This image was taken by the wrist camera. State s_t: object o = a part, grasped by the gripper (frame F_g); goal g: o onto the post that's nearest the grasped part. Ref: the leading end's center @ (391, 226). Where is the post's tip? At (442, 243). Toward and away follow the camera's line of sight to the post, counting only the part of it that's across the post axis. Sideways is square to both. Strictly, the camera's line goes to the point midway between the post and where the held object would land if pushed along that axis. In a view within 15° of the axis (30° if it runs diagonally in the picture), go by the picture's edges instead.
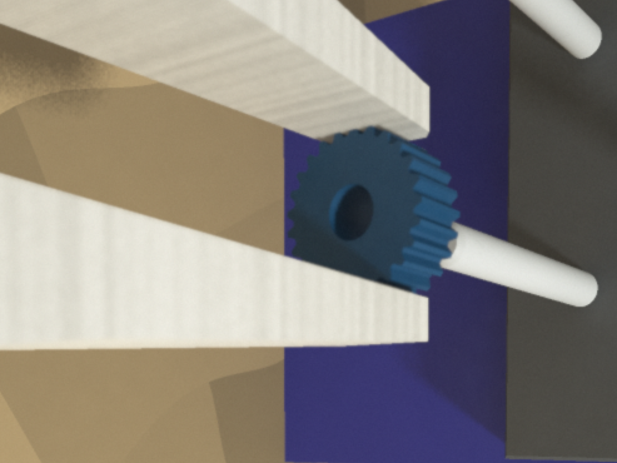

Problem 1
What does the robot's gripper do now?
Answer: It's lined up and straight, so slide it straight on.

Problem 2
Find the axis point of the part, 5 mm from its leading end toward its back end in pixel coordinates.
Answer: (370, 218)

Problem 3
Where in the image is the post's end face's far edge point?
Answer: (430, 238)

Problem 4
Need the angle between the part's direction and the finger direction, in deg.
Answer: 0°

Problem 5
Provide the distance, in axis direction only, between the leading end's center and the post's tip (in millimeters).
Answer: 13.2 mm

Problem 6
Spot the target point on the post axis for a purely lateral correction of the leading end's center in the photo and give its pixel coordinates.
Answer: (391, 226)

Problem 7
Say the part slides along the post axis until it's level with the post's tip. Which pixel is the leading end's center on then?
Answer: (442, 243)

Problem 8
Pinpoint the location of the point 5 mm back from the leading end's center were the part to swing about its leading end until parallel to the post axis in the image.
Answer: (369, 219)

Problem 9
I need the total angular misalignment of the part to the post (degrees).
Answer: 1°
